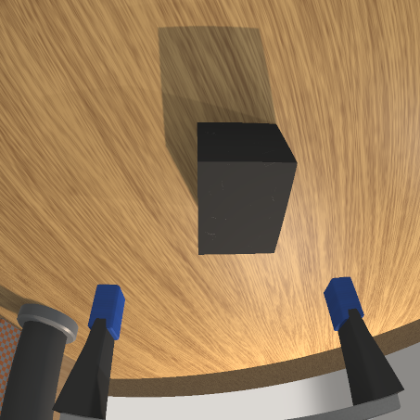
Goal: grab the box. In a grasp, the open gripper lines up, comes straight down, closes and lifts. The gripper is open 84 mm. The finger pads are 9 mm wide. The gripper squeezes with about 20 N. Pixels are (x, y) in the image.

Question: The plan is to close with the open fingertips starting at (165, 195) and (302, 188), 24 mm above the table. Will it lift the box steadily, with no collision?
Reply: Yes.
